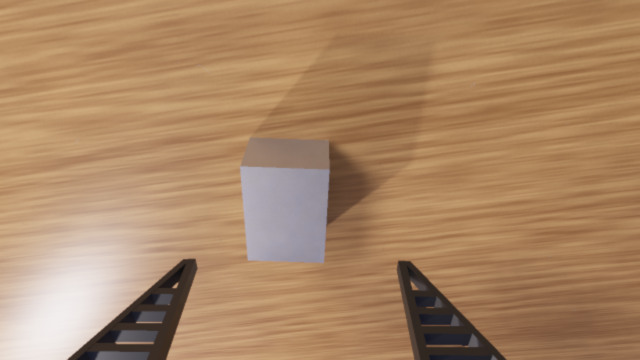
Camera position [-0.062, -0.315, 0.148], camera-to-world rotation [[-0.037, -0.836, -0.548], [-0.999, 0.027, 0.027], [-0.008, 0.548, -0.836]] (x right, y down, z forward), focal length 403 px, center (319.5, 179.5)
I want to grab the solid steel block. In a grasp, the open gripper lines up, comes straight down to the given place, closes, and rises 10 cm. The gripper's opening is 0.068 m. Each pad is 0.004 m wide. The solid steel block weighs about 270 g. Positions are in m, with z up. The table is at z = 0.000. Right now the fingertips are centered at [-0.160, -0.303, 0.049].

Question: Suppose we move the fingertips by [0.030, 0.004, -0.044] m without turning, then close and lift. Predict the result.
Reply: The fingers miss it, and close on air.
